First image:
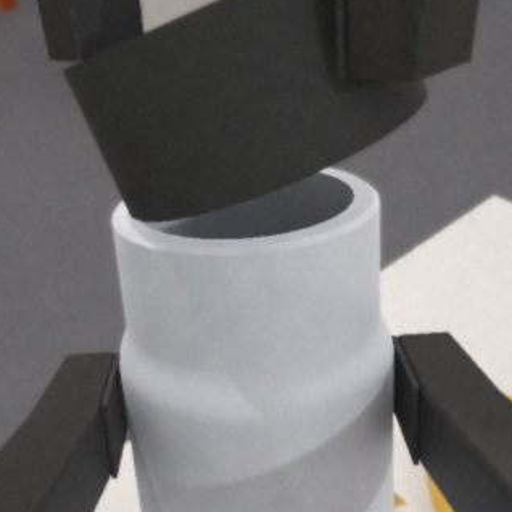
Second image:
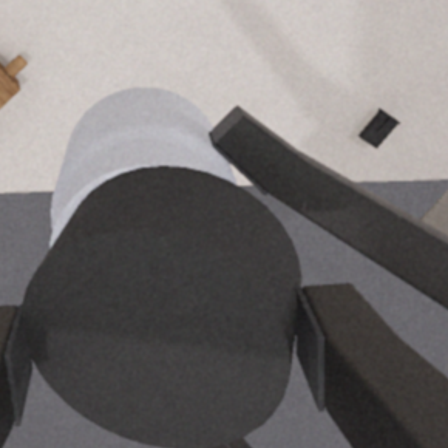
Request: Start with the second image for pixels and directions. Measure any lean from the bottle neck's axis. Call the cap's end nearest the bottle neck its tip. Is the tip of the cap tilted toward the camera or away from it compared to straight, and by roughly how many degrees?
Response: Toward the camera, 9.0°

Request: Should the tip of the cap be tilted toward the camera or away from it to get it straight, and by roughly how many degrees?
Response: Away from the camera, 9.0°

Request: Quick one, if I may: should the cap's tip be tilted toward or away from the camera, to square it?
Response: Away

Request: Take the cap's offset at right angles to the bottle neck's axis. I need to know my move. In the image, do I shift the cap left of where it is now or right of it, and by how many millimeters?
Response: Left of it, 5.1 mm

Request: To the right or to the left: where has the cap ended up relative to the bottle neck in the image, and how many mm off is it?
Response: To the right, 5.1 mm

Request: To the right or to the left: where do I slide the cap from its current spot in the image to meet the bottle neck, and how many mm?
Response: To the left, 5.1 mm

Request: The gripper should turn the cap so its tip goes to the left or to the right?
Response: So the tip goes to the left.

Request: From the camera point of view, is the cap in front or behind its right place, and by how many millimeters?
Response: In front, 1.0 mm
